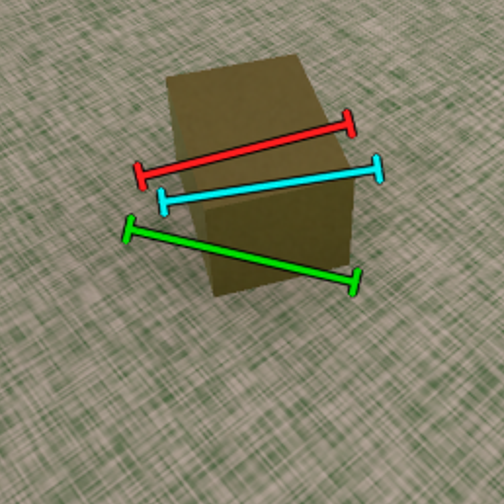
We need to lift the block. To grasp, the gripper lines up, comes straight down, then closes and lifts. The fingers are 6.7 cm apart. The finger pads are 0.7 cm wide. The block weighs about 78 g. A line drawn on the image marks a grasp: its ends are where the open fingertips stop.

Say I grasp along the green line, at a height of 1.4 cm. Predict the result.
It slips out as the fingers close.
